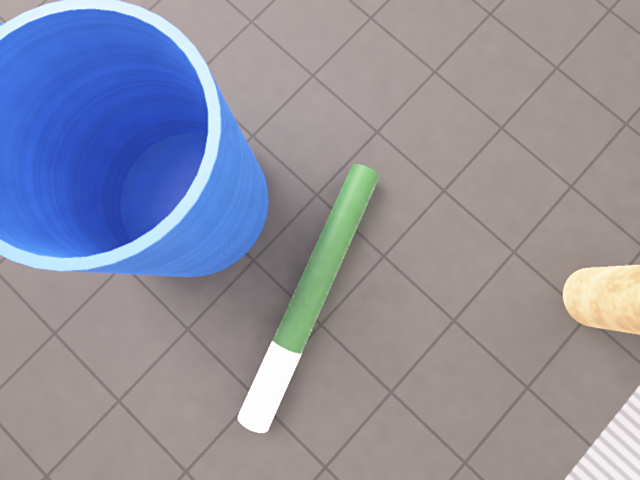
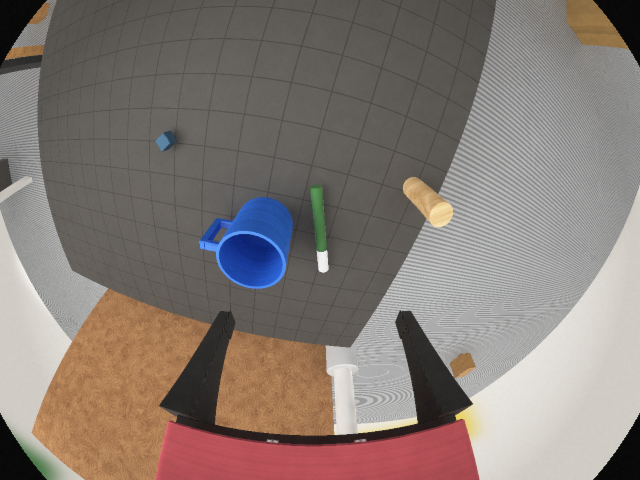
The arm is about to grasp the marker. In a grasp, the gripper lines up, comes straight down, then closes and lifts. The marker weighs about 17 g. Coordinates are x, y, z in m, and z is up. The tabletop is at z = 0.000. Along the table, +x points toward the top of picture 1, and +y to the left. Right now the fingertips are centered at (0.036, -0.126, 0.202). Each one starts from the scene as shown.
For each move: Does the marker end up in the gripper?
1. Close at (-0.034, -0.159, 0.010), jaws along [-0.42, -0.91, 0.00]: No.
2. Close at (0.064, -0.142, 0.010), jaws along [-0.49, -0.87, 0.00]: No.
